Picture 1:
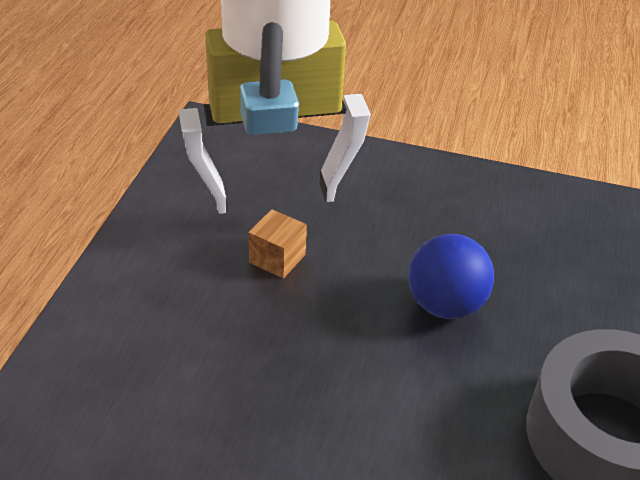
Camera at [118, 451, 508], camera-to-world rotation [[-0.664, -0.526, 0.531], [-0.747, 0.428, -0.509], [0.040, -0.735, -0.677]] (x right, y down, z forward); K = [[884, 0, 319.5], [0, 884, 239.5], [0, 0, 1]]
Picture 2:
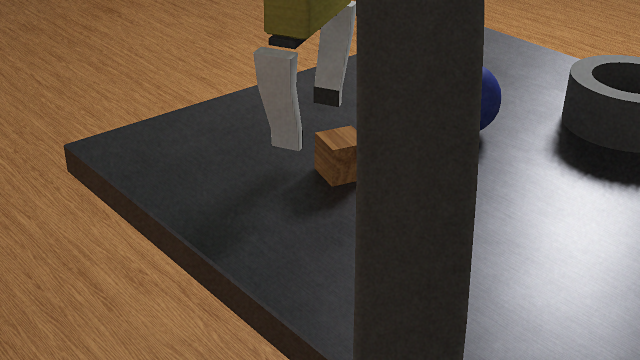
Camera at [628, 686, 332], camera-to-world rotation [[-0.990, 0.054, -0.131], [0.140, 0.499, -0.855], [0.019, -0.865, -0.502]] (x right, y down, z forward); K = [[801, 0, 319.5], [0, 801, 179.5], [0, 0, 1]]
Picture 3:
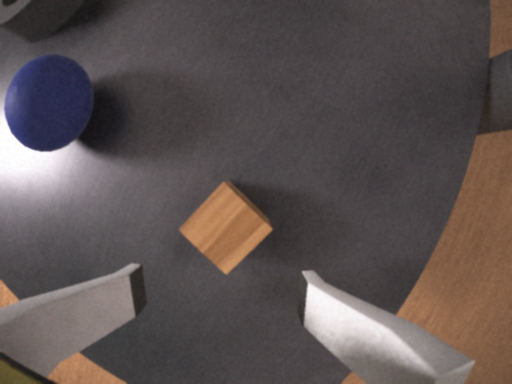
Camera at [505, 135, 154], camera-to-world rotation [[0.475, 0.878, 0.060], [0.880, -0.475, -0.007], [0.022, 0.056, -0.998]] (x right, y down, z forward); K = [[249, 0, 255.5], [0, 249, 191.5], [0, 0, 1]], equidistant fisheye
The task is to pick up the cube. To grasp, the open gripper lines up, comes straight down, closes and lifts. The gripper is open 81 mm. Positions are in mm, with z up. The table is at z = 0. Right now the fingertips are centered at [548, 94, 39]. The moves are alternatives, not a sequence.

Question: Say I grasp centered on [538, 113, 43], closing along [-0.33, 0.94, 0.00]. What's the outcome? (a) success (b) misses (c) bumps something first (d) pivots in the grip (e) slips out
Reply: b

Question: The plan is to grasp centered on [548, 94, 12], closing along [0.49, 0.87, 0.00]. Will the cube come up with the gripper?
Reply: No

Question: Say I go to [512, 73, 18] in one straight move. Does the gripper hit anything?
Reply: Yes.

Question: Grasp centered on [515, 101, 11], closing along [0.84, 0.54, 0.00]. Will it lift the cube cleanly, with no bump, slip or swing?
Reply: Yes

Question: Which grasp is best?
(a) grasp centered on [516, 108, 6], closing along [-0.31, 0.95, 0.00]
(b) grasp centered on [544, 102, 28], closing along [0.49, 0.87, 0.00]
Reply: (a)

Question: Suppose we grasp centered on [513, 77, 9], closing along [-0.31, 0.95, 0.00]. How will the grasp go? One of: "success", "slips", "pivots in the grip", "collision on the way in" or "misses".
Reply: collision on the way in

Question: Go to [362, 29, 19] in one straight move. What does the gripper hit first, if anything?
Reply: The cube

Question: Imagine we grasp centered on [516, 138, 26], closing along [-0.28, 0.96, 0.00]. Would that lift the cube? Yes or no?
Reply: No

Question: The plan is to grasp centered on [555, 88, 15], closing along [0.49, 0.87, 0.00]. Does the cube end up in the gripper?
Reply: No

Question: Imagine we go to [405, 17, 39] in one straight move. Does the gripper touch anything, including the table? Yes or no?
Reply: Yes

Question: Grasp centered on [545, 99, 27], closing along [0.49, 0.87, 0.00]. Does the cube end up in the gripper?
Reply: No

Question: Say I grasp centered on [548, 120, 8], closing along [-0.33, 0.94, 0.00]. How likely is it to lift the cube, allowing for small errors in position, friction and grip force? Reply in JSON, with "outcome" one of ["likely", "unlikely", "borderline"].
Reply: {"outcome": "borderline"}
